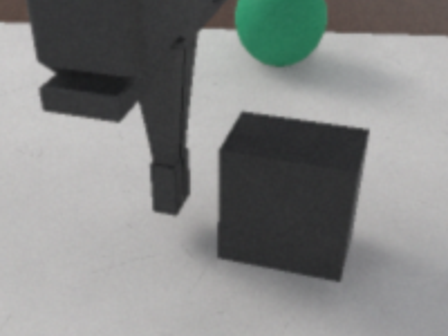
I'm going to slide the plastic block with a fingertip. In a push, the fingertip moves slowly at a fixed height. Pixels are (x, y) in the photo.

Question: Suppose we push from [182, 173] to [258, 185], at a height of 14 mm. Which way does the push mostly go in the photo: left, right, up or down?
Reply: right

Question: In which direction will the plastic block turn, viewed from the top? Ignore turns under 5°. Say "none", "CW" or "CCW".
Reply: CW
